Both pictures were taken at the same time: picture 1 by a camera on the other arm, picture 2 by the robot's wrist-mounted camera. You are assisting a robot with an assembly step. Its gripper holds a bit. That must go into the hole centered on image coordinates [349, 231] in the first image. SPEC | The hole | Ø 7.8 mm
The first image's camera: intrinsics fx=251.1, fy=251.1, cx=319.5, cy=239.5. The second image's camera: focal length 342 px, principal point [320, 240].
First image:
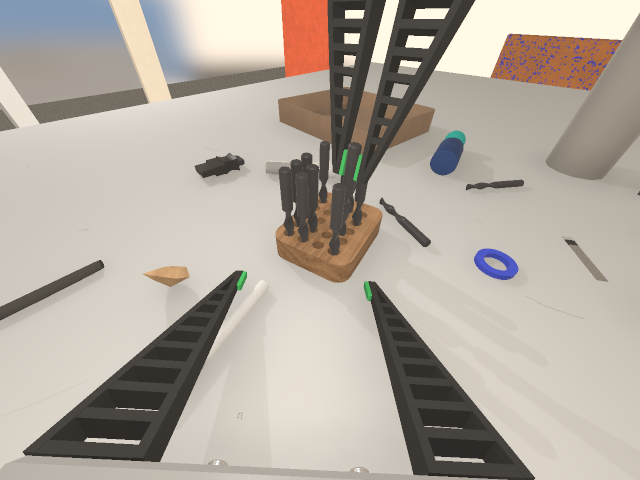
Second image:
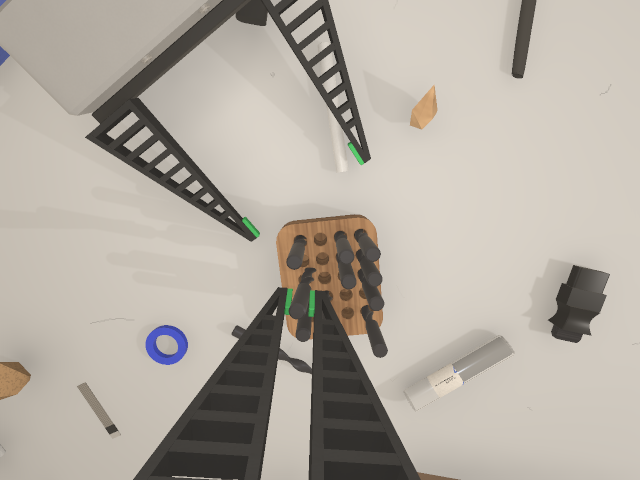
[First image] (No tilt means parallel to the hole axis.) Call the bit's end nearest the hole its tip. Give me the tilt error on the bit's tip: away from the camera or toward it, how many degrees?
Away from the camera, 2°

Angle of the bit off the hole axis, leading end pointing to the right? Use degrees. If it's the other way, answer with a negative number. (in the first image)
-3

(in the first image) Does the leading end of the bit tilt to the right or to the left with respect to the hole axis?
left

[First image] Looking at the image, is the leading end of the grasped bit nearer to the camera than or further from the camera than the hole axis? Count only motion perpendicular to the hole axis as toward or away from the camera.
nearer
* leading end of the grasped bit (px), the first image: [340, 233]
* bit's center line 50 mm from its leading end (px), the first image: [351, 169]
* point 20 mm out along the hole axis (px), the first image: [352, 208]
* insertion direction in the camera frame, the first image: [-0.02, 0.74, 0.67]
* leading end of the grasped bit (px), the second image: [310, 270]
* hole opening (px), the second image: [304, 280]
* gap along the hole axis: 0.4 mm
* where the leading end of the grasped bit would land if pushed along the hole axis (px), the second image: [310, 269]
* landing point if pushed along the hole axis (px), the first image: [340, 233]
